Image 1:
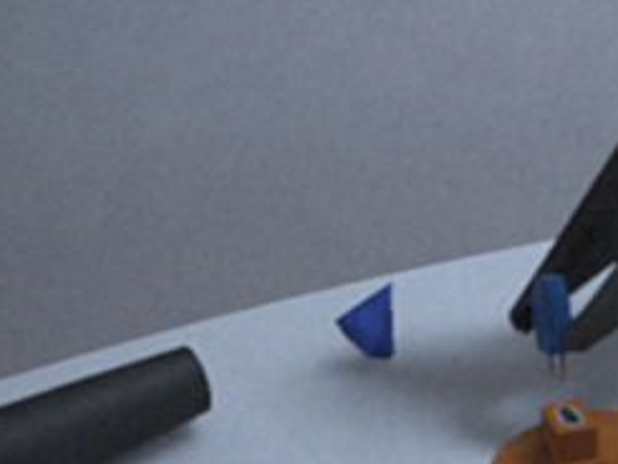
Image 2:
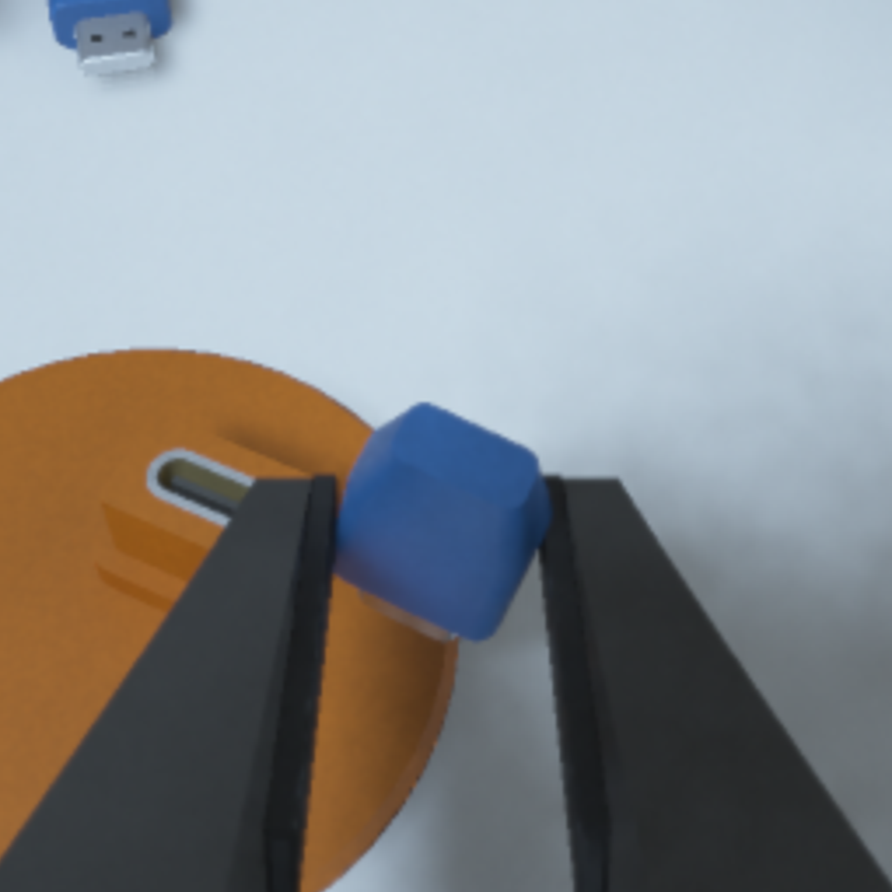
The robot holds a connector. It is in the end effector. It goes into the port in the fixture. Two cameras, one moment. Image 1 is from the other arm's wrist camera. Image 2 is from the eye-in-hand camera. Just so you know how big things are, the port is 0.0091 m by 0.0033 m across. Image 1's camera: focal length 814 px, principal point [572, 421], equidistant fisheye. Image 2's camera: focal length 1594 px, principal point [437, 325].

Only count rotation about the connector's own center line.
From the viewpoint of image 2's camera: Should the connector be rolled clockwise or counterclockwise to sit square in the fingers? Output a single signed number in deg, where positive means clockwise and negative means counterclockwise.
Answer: -24
